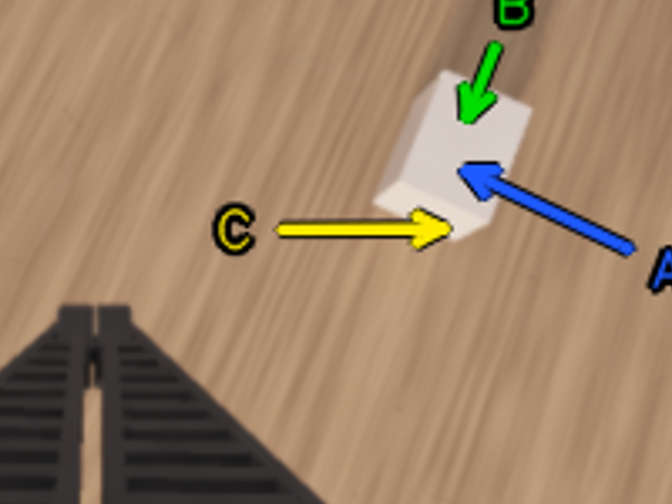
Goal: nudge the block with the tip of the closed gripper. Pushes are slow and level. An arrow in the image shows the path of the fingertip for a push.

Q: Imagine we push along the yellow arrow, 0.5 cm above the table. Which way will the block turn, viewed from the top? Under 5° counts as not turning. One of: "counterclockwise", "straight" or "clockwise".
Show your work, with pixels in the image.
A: The push goes from (282, 229) to (443, 228).
In the image, it goes mostly right.
The center of mass is at (449, 156). Projected to the push's height, it's at (440, 164).
The push's line passes below the center of mass.
Pushing right, below the center of mass, turns it counterclockwise.
Answer: counterclockwise
